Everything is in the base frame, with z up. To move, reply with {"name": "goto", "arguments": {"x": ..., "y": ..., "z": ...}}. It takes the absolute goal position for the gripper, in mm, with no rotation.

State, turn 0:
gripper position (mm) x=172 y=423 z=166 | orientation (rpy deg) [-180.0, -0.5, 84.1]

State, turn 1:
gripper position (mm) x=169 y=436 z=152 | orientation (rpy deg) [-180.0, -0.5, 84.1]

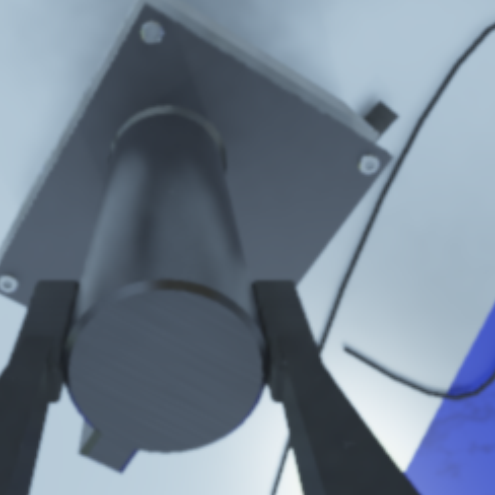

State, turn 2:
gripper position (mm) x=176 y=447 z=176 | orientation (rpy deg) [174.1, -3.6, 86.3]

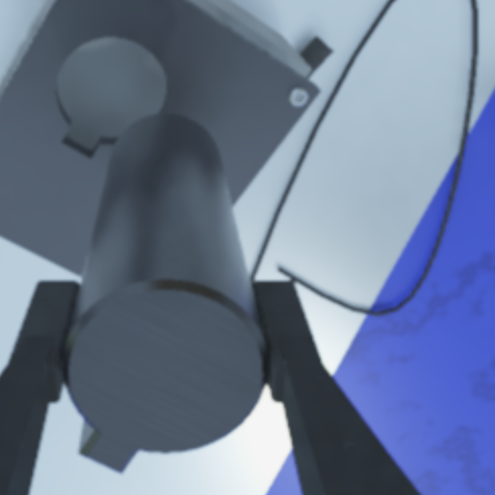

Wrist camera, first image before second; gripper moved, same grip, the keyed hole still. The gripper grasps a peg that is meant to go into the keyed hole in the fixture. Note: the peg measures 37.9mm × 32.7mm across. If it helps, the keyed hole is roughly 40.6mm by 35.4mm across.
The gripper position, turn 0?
x=172 y=423 z=166
